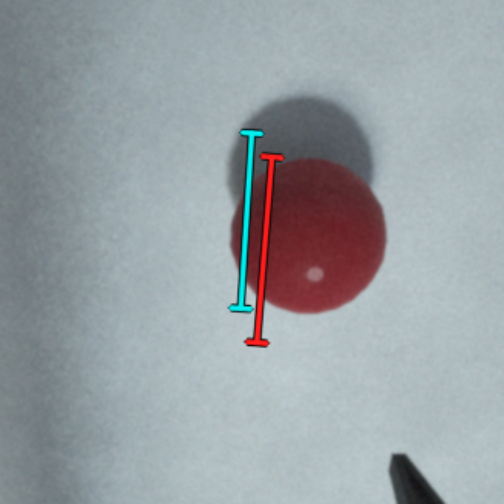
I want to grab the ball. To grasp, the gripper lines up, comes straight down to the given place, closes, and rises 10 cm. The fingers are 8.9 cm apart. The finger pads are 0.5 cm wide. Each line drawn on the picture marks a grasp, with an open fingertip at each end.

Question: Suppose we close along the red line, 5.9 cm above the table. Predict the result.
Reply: It slips out as the fingers close.
